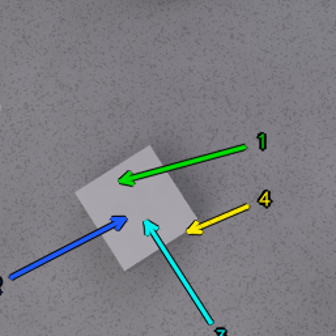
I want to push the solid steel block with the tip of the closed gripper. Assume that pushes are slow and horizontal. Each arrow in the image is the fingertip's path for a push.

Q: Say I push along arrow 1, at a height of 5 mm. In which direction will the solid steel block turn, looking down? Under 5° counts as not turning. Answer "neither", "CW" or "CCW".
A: CCW
